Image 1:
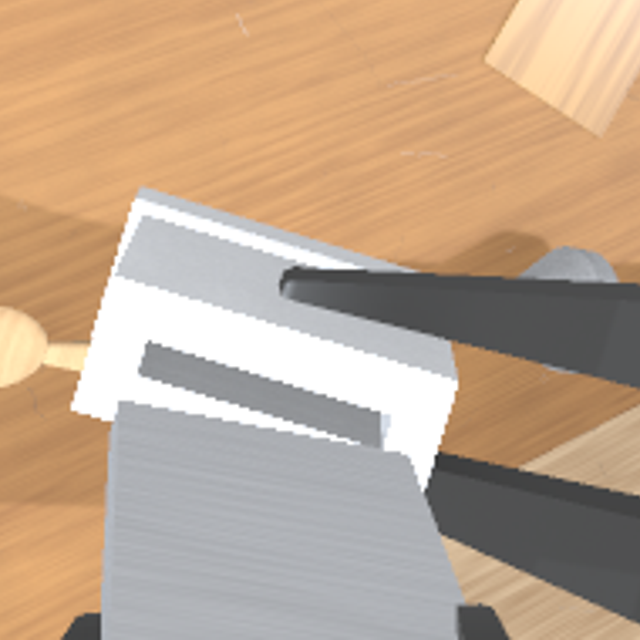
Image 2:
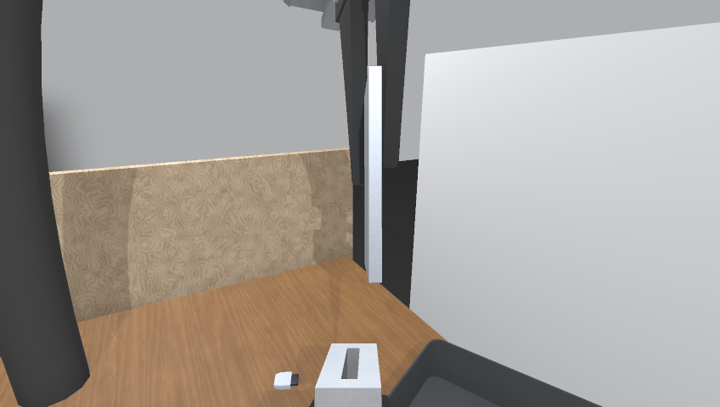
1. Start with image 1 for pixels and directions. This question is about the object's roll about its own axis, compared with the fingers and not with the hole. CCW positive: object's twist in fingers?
-16°
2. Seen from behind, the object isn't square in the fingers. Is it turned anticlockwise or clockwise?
clockwise
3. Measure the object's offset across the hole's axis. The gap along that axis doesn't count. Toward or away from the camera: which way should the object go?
Away from the camera
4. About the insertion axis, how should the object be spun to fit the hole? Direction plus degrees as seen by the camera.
CW 3°
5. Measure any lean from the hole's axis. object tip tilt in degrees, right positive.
-8
